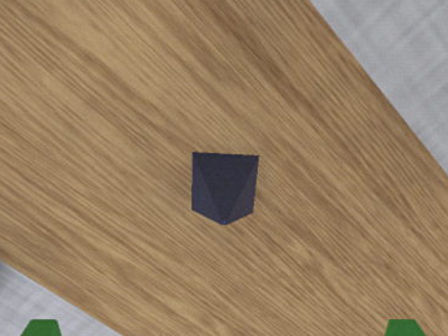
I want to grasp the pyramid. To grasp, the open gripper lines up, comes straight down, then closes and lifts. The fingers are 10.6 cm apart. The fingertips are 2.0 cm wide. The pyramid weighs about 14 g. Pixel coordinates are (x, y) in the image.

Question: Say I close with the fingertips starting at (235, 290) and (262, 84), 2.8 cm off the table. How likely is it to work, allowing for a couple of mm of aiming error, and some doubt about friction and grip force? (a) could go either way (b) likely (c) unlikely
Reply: b
